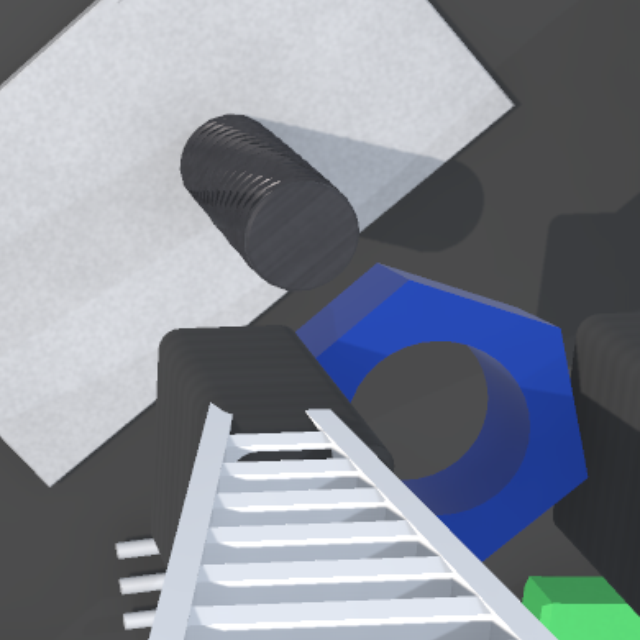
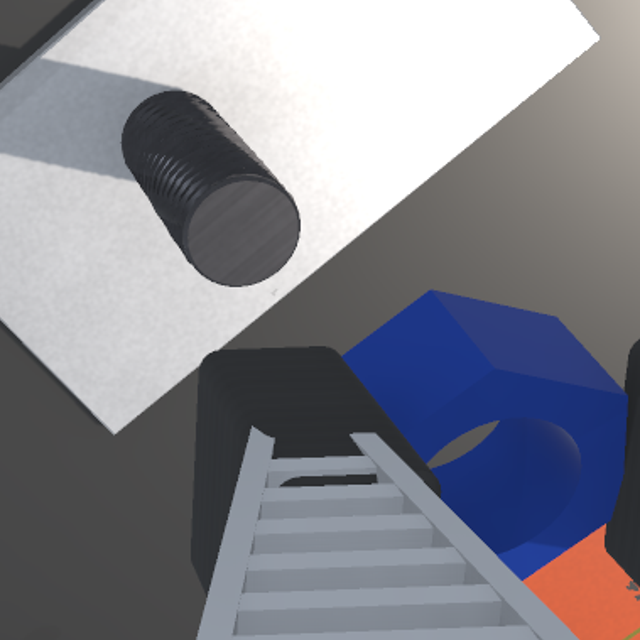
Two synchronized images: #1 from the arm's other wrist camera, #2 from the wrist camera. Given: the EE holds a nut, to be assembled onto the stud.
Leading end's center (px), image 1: (402, 399)
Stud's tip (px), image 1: (303, 237)
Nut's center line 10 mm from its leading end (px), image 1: (437, 427)
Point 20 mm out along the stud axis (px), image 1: (366, 302)
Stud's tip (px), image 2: (243, 233)
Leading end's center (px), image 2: (431, 404)
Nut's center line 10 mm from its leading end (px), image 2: (493, 488)
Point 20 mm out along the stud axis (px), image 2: (304, 314)
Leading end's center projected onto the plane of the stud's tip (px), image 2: (279, 222)
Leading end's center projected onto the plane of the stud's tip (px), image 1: (267, 248)
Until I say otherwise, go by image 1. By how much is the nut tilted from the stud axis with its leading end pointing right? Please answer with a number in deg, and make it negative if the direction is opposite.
6.1
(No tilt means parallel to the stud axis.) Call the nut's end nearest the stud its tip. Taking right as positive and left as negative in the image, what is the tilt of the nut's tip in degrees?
6.1°
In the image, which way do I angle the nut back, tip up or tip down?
Tip up
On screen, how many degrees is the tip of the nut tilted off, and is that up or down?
10.5°, down
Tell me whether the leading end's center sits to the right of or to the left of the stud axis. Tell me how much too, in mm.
3.5 mm left
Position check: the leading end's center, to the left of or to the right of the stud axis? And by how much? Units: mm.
3.5 mm left
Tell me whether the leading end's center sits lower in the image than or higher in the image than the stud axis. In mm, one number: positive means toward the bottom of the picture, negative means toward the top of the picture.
1.1
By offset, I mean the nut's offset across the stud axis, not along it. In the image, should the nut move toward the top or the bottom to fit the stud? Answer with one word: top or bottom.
top
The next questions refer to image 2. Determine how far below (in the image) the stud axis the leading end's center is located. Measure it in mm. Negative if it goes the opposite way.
-1.1
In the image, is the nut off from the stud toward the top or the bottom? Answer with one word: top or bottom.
top
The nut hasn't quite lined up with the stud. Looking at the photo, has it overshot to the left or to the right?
It has overshot to the right.
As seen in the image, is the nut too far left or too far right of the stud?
Too far right
